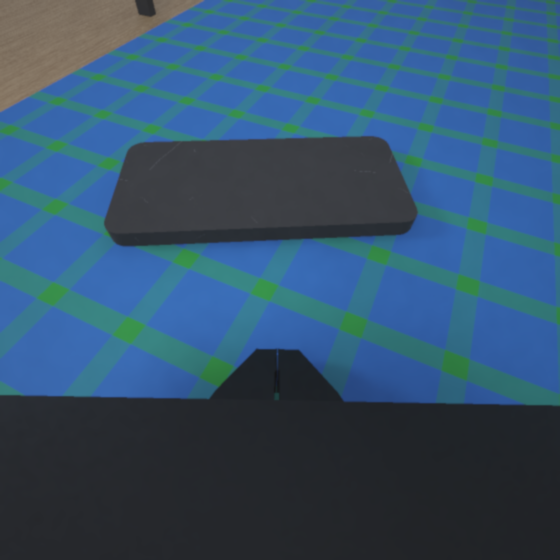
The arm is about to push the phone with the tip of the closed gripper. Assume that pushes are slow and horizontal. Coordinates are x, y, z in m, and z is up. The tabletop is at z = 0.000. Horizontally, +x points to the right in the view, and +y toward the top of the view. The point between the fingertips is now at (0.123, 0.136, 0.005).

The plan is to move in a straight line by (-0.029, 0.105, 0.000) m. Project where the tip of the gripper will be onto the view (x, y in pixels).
(225, 177)

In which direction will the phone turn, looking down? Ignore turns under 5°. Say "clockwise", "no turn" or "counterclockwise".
clockwise
